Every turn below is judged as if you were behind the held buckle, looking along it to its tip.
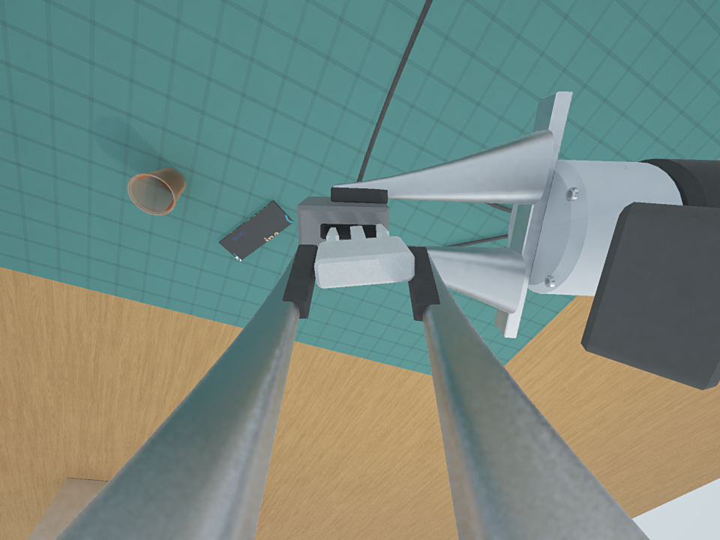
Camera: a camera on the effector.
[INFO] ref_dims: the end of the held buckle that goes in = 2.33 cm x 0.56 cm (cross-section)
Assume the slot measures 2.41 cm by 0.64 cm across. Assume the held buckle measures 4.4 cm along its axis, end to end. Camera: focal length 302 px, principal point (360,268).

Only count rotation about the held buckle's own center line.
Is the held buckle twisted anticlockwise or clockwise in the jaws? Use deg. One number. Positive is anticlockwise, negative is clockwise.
4.5
